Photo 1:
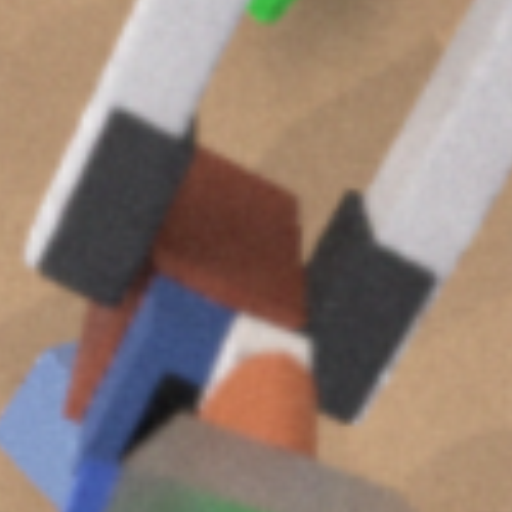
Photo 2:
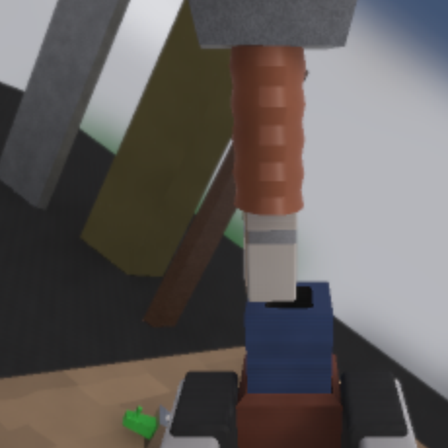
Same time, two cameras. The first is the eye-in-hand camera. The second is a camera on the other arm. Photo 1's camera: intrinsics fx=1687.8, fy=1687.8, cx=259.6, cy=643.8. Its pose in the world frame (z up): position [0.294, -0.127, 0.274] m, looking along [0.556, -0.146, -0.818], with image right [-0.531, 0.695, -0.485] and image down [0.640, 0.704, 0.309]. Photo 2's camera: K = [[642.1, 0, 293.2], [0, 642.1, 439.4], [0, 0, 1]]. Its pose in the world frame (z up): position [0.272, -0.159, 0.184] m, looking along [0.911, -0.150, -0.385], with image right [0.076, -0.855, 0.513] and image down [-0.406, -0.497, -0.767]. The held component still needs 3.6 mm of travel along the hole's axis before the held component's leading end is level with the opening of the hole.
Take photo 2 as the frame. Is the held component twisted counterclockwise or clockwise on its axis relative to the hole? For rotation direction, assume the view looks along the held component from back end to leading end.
counterclockwise
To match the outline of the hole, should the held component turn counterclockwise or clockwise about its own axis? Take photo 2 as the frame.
clockwise
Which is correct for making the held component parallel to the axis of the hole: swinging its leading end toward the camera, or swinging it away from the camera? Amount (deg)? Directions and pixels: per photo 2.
1° away
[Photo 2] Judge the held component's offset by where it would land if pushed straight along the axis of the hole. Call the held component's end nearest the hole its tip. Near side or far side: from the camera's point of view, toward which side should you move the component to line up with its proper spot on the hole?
Far side
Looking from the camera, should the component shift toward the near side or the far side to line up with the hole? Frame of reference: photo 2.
Far side
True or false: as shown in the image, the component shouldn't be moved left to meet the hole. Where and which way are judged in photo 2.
True
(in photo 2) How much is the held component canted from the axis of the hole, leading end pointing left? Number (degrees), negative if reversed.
1
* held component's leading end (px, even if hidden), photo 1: [253, 376]
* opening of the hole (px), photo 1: [175, 434]
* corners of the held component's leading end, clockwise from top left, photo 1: [239, 314], [308, 341], [267, 434], [200, 410]
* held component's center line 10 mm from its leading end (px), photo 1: [250, 437]
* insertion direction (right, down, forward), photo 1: [0.00, -0.54, 0.84]
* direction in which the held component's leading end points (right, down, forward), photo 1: [0.02, -0.55, 0.84]
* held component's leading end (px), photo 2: [269, 290]
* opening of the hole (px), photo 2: [289, 296]
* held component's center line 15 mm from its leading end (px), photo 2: [268, 156]
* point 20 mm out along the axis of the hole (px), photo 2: [288, 133]
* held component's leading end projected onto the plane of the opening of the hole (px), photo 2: [270, 319]
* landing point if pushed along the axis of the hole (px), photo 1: [253, 356]
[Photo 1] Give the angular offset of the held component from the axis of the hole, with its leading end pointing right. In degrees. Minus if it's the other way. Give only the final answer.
1
